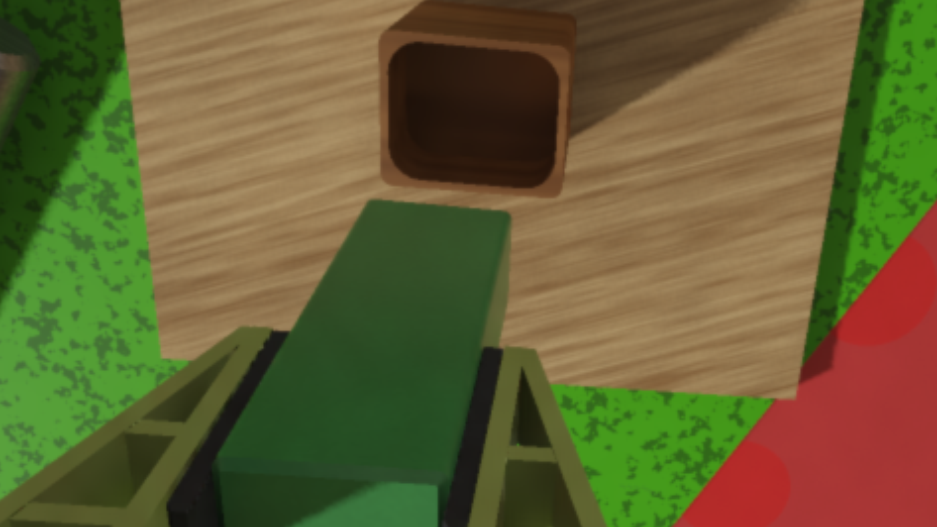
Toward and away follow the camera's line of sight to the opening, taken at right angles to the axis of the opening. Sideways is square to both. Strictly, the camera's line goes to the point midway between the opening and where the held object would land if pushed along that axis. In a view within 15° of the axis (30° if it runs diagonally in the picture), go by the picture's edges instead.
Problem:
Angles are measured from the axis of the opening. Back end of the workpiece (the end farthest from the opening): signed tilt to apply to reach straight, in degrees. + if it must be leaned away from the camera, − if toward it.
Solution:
-3.0°
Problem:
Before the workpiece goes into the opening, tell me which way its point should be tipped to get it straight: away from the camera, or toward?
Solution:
Away
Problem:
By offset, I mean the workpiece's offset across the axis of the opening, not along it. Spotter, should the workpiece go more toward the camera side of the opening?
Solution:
Yes
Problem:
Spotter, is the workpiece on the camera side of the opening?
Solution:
No
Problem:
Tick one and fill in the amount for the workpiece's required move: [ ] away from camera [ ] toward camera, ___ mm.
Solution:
Toward camera, 9.1 mm
